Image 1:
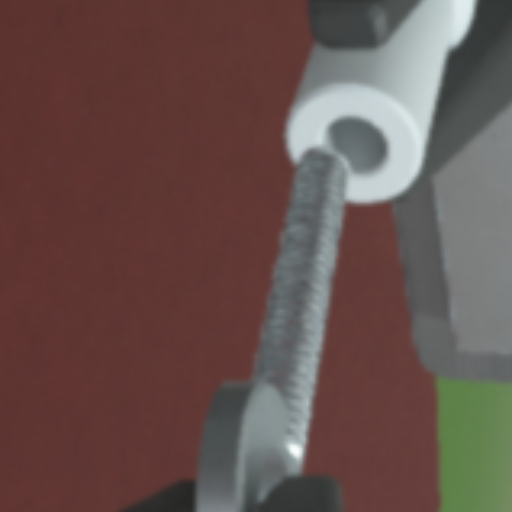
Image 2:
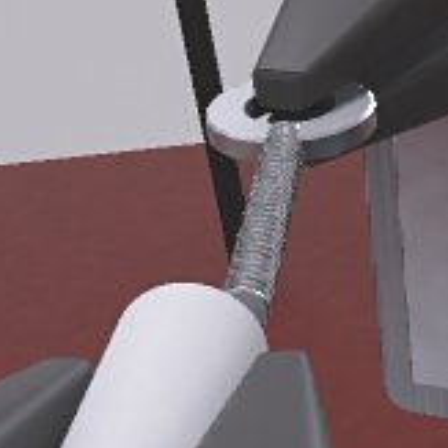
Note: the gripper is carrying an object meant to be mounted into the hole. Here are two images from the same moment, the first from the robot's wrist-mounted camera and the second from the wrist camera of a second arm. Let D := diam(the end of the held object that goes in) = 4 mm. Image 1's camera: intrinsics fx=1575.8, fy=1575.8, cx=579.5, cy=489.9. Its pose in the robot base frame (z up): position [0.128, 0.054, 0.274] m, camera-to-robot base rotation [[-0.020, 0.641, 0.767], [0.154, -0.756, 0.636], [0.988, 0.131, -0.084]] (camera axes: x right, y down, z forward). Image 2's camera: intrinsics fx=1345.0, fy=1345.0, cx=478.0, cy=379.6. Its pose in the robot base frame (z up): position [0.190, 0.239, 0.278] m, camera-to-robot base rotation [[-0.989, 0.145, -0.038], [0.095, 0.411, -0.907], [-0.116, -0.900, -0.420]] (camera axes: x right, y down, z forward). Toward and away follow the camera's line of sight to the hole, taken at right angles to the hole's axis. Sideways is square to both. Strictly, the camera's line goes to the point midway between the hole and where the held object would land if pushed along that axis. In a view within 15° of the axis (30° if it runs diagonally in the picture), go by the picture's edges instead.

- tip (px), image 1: [323, 167]
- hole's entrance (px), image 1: [353, 147]
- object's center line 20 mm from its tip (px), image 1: [291, 339]
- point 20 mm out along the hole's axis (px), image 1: [308, 305]
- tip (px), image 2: [244, 311]
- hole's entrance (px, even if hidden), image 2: [193, 348]
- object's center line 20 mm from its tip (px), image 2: [272, 193]
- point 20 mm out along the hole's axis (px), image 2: [233, 231]
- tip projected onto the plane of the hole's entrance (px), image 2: [231, 356]
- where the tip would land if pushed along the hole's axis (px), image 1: [338, 118]

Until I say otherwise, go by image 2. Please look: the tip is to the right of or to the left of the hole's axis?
right

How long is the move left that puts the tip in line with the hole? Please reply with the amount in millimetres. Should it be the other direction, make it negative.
3

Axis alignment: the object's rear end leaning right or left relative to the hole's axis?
left

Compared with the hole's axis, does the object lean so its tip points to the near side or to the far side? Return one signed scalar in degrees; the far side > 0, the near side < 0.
3
